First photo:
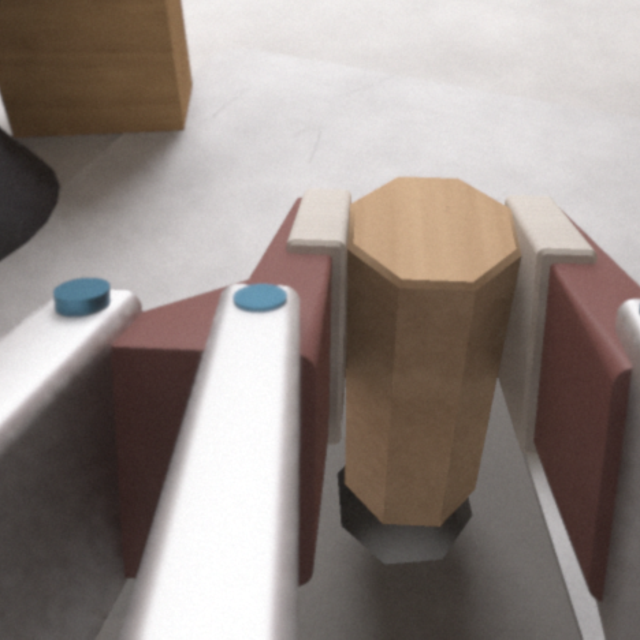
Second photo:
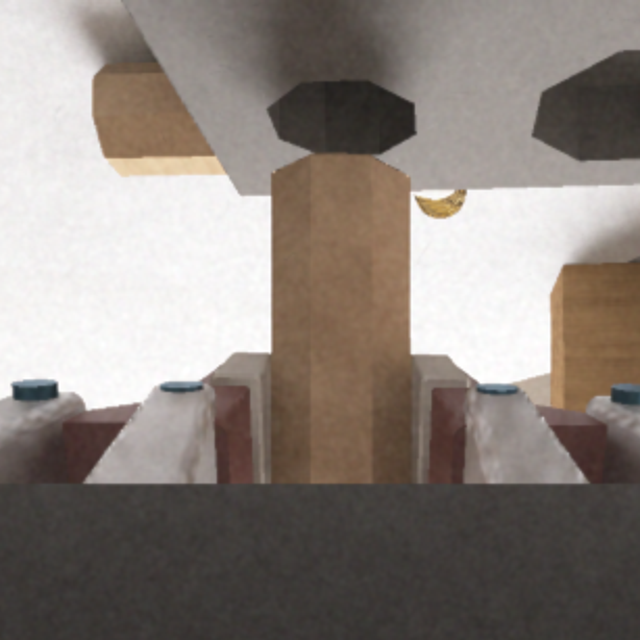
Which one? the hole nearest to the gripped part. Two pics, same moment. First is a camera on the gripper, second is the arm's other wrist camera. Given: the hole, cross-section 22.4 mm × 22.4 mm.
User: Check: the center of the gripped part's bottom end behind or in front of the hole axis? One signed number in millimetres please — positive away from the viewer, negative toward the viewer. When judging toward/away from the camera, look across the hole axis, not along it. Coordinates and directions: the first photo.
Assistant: -0.4
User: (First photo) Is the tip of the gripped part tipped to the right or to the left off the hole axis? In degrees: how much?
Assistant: 0°
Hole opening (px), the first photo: (403, 494)
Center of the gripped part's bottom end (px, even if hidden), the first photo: (409, 463)
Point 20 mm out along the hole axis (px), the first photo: (409, 424)
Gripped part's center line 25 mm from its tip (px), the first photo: (418, 365)
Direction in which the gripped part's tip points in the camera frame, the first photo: [-0.01, 0.83, 0.56]
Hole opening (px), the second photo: (343, 122)
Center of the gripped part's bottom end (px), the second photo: (341, 183)
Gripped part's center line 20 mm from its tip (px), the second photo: (341, 311)
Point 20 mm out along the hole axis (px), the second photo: (344, 248)
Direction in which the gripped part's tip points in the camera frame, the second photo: [0.00, -1.00, 0.04]
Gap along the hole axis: 9.9 mm
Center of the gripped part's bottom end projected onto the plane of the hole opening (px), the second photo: (341, 120)
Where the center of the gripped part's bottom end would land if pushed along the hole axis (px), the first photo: (405, 496)
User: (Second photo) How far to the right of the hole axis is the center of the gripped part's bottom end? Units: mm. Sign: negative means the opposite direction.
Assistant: -0.4
